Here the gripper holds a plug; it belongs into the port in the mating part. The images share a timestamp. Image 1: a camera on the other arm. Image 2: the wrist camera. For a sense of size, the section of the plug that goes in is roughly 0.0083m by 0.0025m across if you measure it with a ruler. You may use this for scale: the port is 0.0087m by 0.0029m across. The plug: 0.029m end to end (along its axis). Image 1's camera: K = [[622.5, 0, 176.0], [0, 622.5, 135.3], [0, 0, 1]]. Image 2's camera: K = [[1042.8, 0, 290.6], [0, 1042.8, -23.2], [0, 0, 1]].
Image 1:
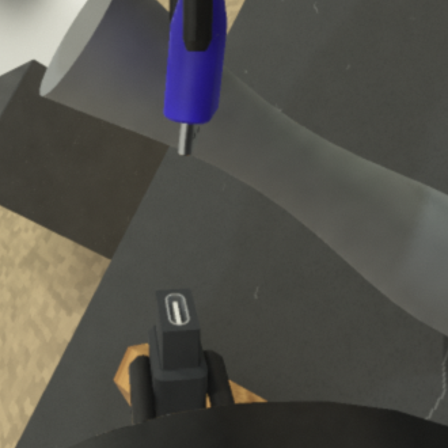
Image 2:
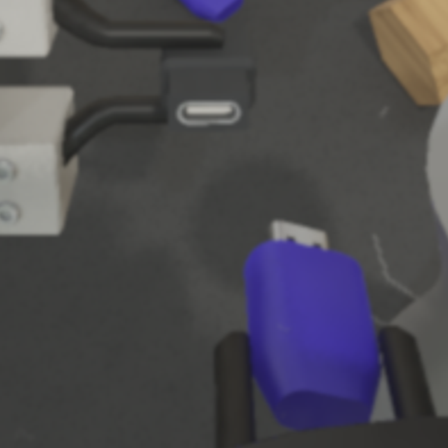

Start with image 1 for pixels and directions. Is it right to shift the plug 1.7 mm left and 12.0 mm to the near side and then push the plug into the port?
Not yet. Swing the plug's rear end 4.4° left, pivoting on its tip. Twist it 19.9° counterclockwise, as seen from its rear end. Then make that move, and push it straight in.
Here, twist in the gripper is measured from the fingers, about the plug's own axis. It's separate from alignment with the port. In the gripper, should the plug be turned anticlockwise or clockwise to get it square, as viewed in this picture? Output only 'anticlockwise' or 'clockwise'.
anticlockwise
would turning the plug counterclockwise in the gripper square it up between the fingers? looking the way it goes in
yes
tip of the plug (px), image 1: [188, 148]
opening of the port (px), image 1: [177, 308]
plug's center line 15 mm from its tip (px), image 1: [195, 69]
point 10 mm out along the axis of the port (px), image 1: [177, 260]
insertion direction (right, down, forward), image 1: [-0.01, 0.94, 0.34]
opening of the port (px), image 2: [208, 112]
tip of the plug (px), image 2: [298, 232]
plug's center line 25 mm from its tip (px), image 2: [319, 383]
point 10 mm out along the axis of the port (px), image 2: [209, 147]
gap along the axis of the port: 26.3 mm
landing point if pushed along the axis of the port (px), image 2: [284, 129]
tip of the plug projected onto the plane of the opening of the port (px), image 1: [186, 272]
